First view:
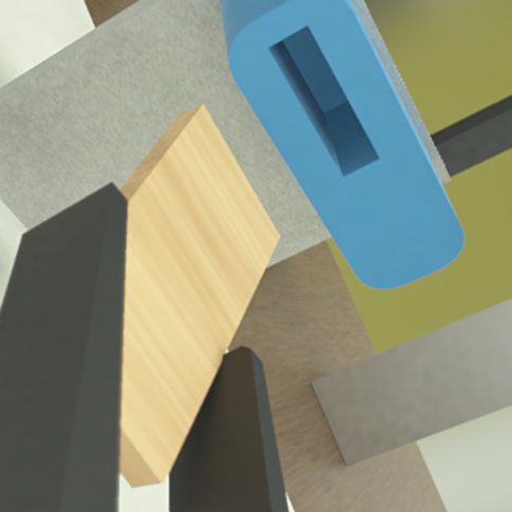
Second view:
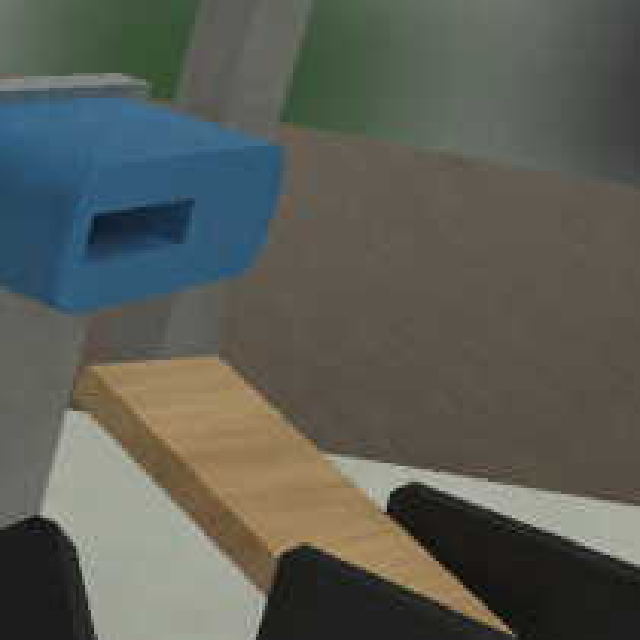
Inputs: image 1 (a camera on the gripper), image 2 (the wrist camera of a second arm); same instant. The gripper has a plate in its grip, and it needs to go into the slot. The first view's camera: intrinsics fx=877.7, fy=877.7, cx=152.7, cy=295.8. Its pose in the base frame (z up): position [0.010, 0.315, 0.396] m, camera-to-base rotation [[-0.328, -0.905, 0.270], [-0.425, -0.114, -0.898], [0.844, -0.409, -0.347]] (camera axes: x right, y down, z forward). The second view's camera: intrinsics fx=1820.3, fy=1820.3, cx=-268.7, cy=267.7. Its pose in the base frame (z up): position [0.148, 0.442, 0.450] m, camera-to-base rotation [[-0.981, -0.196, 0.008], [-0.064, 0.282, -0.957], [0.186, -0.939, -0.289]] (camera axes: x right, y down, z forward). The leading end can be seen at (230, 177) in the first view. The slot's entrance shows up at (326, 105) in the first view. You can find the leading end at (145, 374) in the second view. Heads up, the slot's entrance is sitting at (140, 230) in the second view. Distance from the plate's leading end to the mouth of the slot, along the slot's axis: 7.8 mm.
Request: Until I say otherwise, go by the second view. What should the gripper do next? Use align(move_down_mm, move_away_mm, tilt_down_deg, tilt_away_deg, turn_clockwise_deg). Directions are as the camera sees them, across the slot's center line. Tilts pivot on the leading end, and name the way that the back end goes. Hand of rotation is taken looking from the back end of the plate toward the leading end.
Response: align(-22.3, -6.5, -19, 8, 2)
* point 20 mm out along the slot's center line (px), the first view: (342, 156)
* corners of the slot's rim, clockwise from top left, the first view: (267, 47), (307, 25), (380, 158), (343, 177)
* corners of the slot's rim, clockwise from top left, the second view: (93, 214), (195, 198), (182, 245), (80, 265)
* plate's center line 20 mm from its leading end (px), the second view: (223, 450)
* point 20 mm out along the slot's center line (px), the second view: (247, 269)
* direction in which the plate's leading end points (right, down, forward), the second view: [-0.49, -0.59, 0.64]
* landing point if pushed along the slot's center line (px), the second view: (106, 357)
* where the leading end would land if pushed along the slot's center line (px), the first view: (228, 157)
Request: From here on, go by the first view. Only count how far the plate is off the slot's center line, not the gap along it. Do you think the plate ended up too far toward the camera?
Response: No
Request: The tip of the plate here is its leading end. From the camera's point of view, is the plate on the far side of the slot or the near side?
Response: The far side
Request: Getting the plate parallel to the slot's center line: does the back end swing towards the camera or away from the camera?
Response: away
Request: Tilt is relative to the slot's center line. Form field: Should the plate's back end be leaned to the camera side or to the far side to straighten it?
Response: The back end should be leaned 8° to the far side.
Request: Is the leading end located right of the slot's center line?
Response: no
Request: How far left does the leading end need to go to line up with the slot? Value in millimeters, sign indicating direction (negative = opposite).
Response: -22.2
